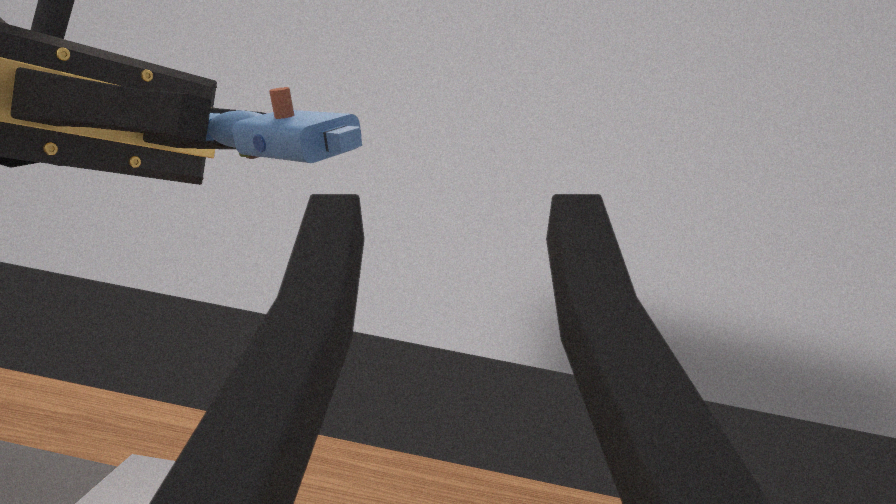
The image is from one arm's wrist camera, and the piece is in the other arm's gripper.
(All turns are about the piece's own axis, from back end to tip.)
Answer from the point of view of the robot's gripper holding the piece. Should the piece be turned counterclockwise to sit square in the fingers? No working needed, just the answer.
yes
